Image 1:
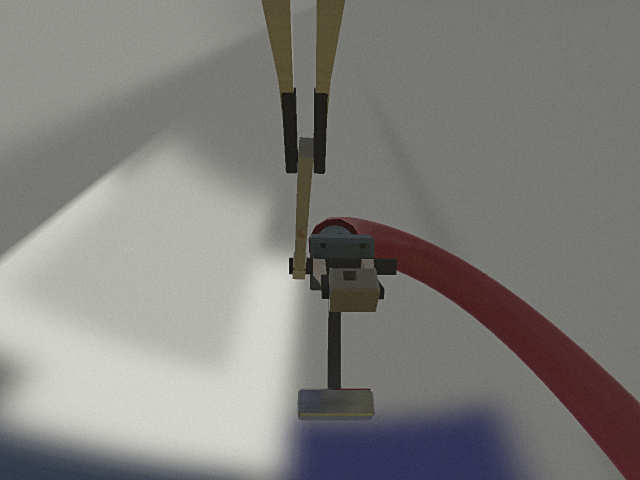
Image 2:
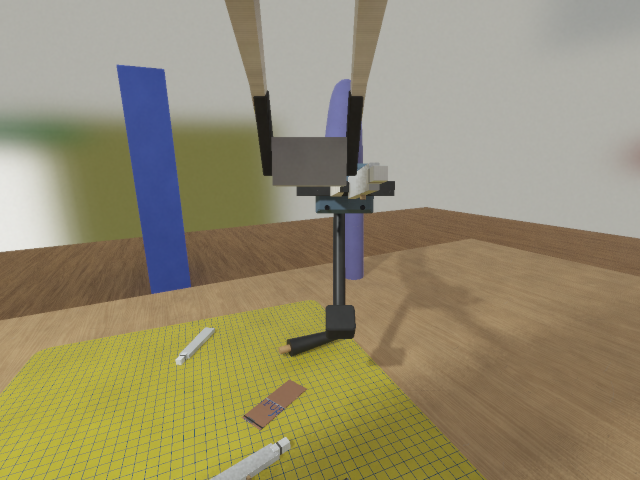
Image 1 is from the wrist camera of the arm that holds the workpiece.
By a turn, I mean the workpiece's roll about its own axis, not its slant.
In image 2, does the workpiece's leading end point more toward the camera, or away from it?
Toward
